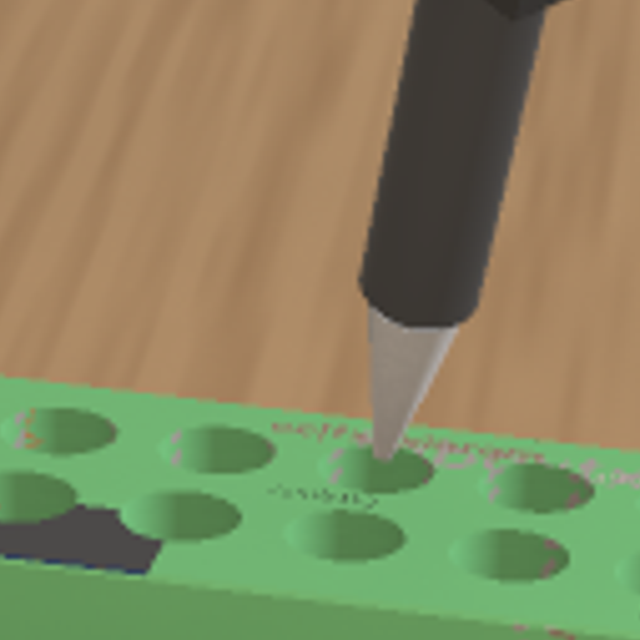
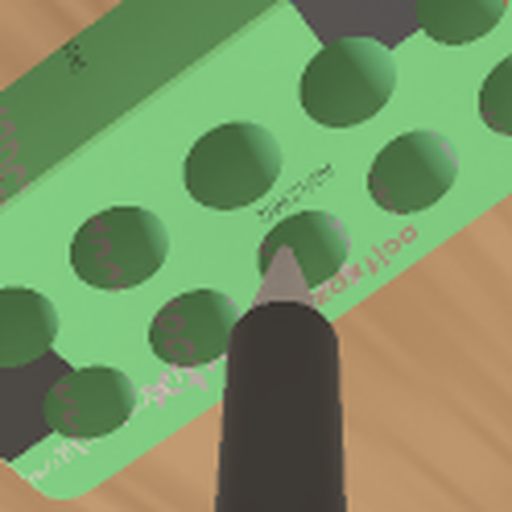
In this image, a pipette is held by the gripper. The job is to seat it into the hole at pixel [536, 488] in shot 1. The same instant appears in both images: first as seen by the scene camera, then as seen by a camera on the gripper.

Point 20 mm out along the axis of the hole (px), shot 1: (548,250)
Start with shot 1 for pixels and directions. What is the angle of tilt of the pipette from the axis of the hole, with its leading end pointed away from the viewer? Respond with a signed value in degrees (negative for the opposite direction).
18
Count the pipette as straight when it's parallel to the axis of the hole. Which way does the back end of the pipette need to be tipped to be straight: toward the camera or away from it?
The back end needs to be tipped away from the camera.
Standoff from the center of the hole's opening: 3.0 mm
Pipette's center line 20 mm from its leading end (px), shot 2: (282,368)
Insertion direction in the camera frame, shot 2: [-0.30, -0.47, 0.83]
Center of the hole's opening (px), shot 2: (195,329)
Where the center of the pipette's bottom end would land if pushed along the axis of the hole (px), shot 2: (275,235)
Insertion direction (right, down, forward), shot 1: [-0.08, 0.84, 0.53]
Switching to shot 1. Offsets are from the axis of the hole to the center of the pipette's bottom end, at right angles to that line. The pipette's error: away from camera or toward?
Toward the camera.
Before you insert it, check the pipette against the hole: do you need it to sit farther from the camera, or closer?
Farther
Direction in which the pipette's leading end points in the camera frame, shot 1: [-0.24, 0.63, 0.74]
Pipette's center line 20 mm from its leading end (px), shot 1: (426,257)
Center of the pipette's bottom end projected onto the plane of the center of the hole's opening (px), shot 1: (382,489)
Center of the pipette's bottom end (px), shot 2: (284,253)
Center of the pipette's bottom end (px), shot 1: (383,454)
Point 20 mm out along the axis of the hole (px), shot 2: (255,464)
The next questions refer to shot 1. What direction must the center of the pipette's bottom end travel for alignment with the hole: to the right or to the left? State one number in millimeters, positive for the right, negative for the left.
12.2
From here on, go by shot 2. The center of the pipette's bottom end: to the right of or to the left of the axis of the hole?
Right
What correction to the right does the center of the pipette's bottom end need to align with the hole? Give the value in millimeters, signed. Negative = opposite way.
-10.7
